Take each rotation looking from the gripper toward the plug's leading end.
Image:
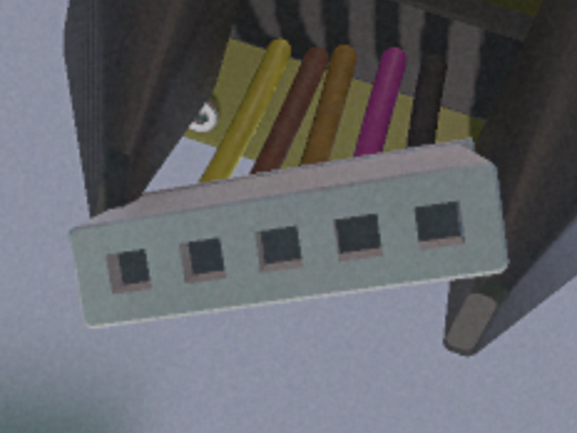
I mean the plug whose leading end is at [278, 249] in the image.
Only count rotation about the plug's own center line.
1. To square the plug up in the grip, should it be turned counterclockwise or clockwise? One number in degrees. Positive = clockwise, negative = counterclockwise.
-29
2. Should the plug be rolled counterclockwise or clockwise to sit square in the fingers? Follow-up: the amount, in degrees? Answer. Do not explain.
29° counterclockwise
